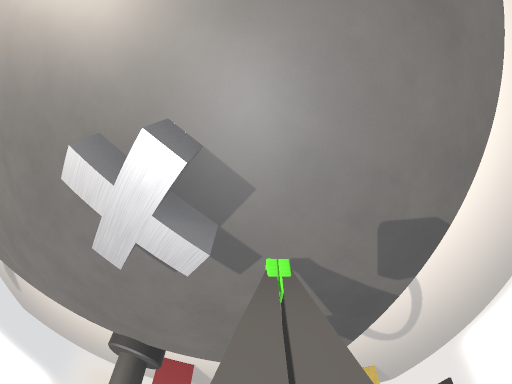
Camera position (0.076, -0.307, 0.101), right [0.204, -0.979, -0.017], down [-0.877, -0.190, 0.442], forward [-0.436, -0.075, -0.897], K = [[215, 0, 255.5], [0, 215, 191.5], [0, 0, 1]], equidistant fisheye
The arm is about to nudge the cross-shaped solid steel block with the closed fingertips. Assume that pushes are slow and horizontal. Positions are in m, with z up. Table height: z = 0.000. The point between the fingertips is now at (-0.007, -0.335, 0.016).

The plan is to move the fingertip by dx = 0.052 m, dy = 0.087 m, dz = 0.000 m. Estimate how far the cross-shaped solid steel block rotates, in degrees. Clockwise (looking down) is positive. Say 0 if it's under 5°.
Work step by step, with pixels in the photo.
The push goes from (277, 264) to (122, 145).
In the photo, it goes mostly left.
The center of mass is at (136, 203).
The push's line passes above the center of mass.
Pushing left, above the center of mass, turns it counterclockwise.
Answer: -43
